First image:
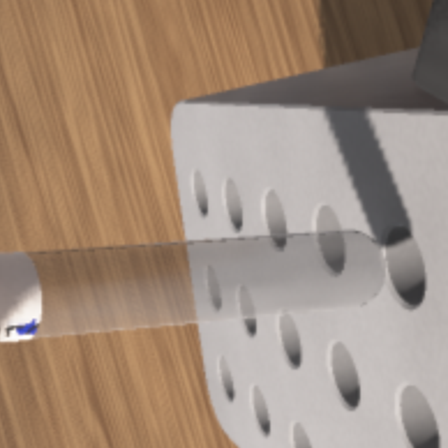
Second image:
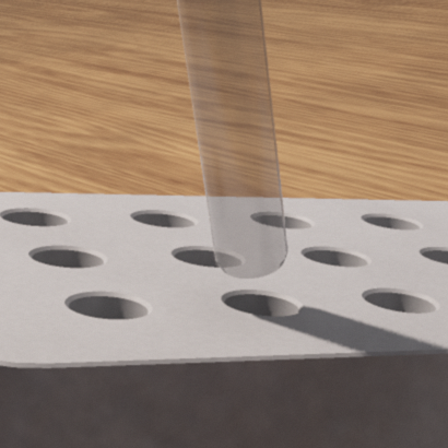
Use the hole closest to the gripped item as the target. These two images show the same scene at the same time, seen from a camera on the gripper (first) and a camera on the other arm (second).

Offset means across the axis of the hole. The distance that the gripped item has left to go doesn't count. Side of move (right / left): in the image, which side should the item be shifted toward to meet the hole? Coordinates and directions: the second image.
Right

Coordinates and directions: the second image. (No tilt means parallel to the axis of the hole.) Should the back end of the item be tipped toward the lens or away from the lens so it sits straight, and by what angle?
Away from the lens, 18°

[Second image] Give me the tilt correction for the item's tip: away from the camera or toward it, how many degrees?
Toward the camera, 18°

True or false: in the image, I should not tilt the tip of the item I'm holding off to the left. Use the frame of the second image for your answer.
False

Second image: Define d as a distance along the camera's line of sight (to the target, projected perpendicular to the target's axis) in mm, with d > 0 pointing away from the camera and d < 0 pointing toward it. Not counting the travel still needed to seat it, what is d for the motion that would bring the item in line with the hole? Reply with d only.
2.4

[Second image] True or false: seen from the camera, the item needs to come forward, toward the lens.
False

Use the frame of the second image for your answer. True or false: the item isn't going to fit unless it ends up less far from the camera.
False
